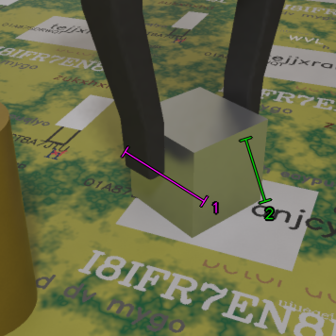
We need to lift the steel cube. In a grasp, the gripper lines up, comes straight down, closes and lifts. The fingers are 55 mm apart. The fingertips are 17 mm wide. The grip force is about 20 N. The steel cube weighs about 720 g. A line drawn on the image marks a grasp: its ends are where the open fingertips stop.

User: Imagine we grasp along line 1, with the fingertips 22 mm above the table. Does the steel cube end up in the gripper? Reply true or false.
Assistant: true
